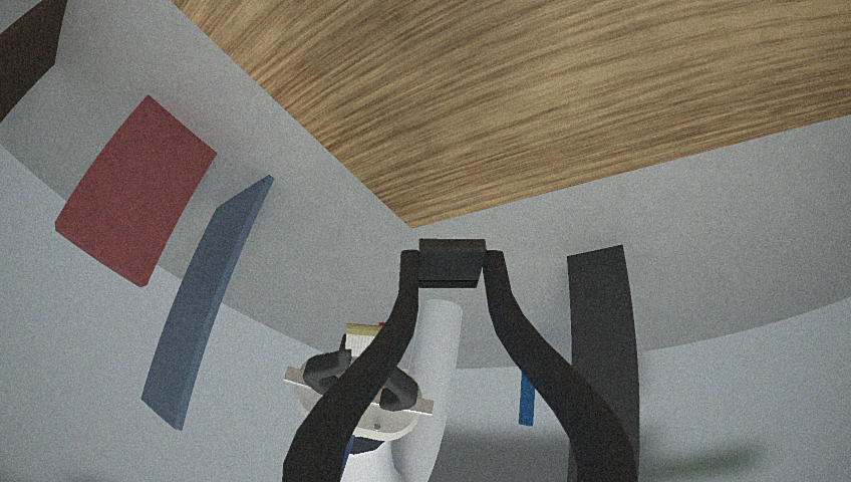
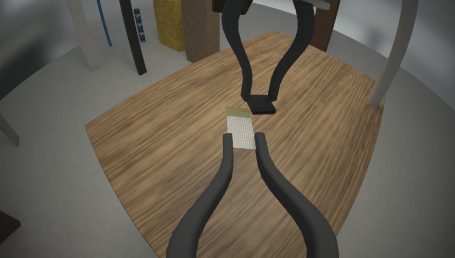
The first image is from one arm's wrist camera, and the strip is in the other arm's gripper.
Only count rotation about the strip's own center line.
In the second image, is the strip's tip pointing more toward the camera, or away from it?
away
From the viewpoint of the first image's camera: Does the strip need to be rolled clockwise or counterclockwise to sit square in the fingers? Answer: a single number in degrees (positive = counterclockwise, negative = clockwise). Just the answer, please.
-10
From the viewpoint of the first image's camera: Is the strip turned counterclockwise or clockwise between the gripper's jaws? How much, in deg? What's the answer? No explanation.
counterclockwise, 10°
